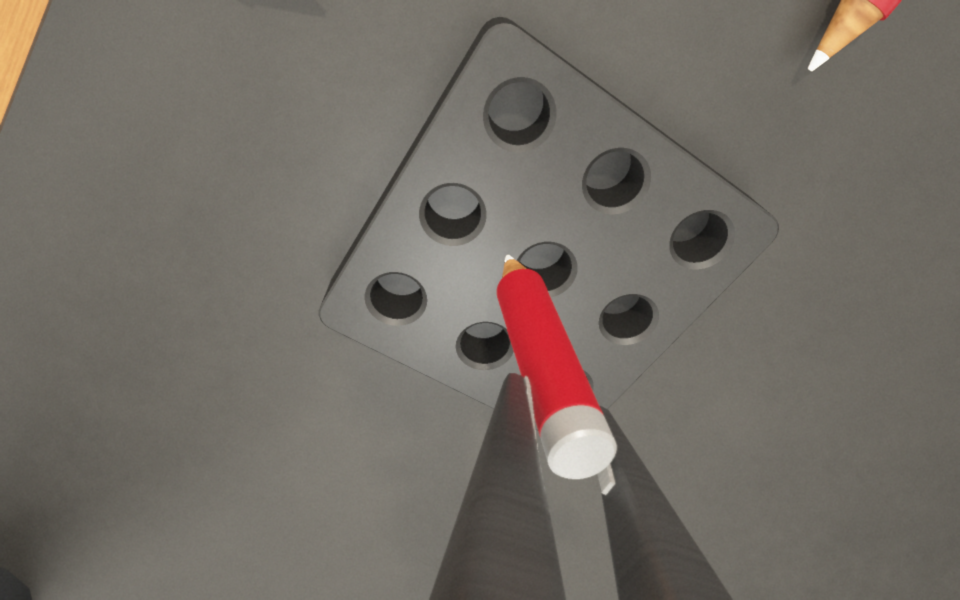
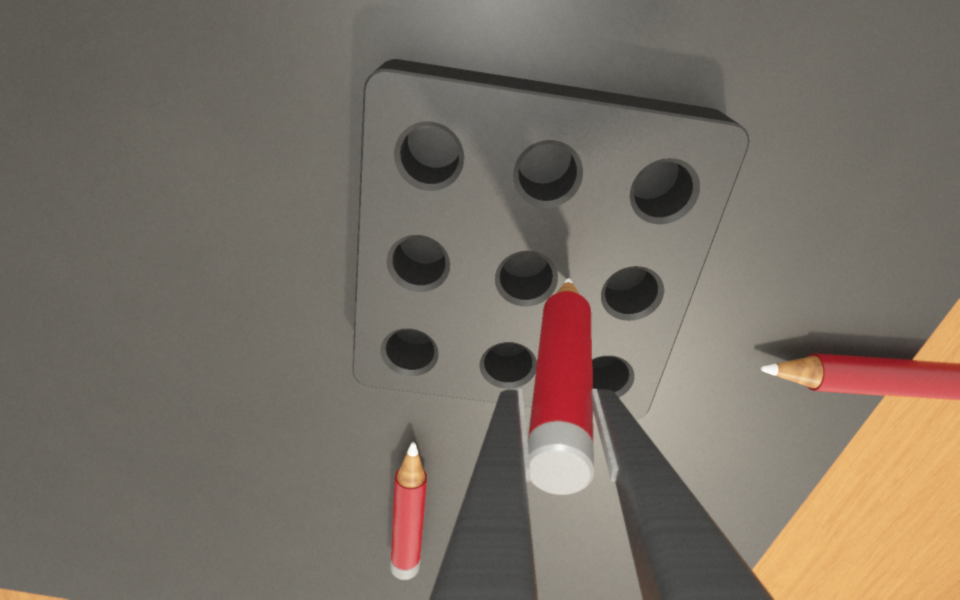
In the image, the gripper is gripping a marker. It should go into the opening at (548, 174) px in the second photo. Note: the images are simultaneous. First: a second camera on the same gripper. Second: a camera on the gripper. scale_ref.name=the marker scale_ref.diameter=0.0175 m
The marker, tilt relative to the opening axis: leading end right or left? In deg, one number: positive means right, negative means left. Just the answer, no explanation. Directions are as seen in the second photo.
+7

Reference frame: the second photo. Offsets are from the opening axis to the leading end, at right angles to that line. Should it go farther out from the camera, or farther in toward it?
Farther in toward the camera, 44.5 mm.

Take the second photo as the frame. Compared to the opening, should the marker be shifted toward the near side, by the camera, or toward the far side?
Toward the near side, 44.5 mm.
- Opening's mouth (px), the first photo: (485, 346)
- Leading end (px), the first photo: (508, 257)
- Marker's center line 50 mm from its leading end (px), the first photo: (536, 332)
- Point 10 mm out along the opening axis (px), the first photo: (486, 360)
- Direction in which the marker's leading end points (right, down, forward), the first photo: [-0.14, -0.54, 0.83]
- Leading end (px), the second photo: (568, 280)
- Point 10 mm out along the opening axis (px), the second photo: (550, 183)
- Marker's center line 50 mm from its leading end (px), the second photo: (564, 352)
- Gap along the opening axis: 1.3 mm
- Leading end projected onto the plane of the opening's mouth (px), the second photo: (568, 279)
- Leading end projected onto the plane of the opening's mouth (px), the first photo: (507, 255)
